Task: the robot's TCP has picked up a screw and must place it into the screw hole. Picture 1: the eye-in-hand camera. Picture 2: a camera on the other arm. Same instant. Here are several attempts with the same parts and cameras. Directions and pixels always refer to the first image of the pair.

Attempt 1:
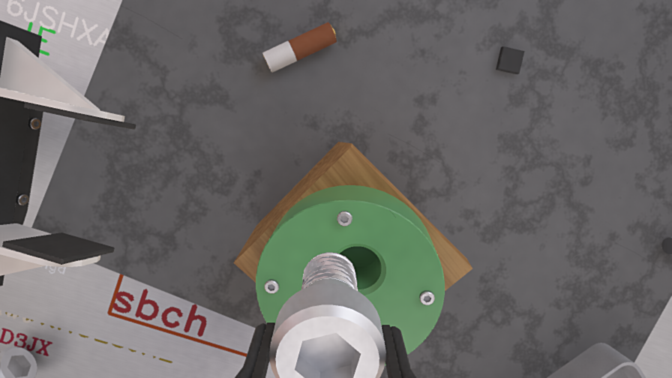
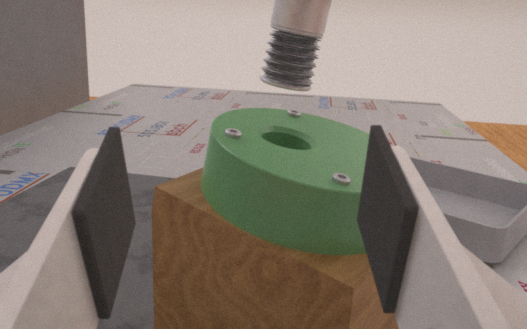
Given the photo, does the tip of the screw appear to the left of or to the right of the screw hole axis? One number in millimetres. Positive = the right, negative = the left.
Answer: -10.9
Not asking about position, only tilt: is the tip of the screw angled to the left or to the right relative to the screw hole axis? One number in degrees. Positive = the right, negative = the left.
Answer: -4.2

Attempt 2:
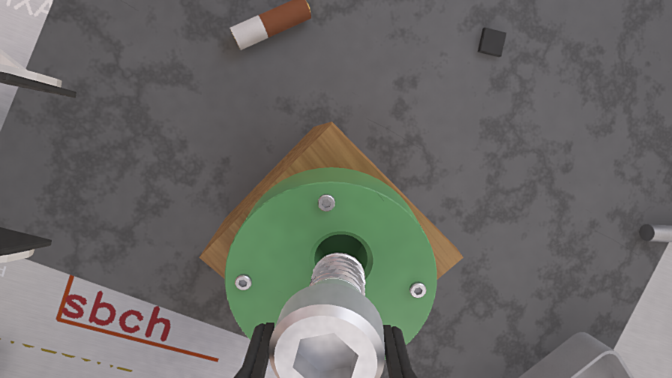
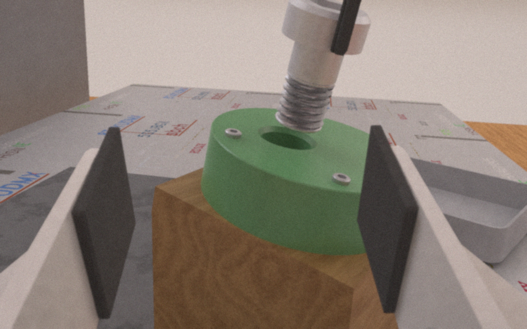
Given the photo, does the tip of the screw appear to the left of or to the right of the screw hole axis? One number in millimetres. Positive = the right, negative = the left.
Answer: -0.8
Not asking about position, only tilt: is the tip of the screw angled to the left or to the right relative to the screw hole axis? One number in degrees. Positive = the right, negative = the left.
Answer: 5.0

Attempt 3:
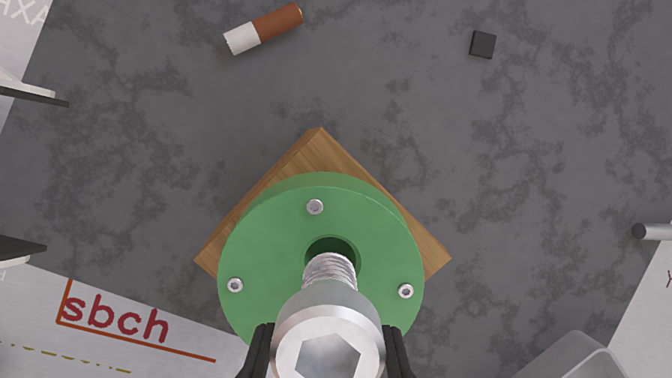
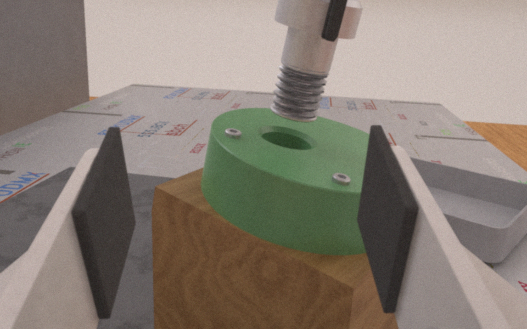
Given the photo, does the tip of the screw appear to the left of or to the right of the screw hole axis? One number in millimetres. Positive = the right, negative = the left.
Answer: 0.0
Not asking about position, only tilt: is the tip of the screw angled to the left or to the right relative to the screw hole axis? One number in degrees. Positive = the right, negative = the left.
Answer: 0.0
